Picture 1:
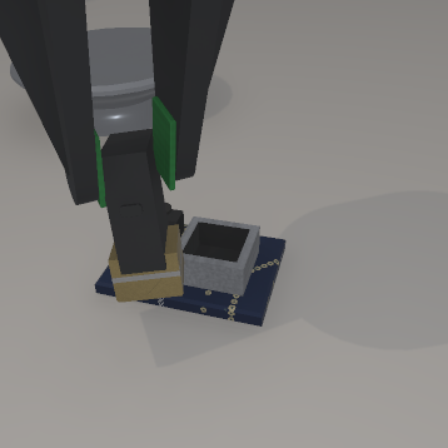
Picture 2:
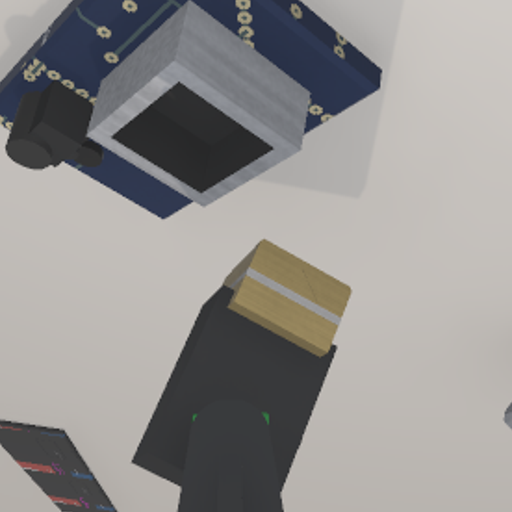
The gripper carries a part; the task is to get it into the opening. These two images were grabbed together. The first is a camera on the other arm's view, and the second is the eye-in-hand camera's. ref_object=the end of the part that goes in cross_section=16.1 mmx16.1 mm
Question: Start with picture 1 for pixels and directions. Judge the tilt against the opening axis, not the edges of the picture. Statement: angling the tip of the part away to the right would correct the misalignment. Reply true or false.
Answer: false

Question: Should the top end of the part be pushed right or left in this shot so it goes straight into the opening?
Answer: Right.

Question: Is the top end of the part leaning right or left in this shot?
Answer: Left.

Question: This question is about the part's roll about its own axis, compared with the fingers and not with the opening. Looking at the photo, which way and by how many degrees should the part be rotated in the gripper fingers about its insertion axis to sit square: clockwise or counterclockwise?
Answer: counterclockwise, 23°

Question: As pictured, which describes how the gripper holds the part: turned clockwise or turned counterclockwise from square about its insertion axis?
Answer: It's held turned clockwise from square.

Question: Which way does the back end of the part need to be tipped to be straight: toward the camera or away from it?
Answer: The back end needs to be tipped toward the camera.

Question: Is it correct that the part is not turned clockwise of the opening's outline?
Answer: Yes

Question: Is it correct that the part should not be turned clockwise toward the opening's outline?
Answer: No

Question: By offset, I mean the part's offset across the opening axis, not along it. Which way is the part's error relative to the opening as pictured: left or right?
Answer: Left

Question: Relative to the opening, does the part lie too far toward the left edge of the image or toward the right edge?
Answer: It lies too far toward the left edge.

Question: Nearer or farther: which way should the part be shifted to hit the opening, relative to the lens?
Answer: Farther

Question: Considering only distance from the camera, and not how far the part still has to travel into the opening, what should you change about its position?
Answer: Move it farther from the camera
